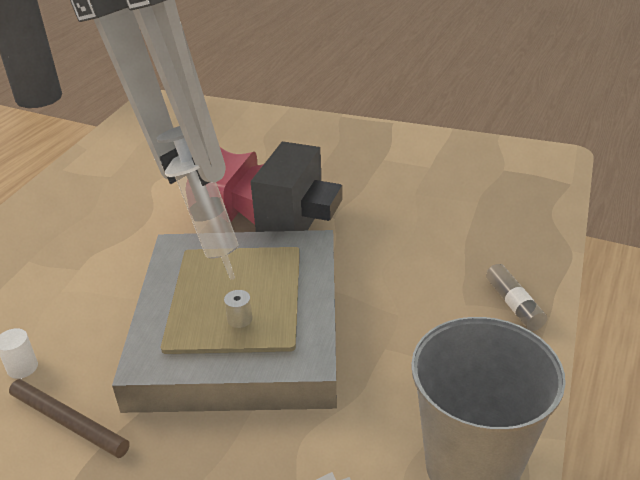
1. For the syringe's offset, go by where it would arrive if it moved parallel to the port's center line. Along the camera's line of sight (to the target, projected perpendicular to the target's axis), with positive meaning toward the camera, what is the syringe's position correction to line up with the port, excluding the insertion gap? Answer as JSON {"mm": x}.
{"mm": -1.5}

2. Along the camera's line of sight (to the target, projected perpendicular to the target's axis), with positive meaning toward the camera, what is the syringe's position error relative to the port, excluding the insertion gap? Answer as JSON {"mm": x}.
{"mm": 1.5}

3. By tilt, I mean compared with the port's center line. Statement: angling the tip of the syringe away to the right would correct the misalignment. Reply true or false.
false

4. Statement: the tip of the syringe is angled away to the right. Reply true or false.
true

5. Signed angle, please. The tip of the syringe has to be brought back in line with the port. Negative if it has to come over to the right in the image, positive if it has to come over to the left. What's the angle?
11°

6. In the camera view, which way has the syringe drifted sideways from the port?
To the left

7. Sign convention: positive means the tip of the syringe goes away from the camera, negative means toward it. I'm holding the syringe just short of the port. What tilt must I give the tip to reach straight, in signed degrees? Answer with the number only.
14

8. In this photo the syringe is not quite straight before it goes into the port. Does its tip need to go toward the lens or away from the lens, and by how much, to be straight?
Away from the lens, 14°

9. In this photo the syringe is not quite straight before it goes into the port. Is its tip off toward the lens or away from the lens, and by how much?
Toward the lens, 14°
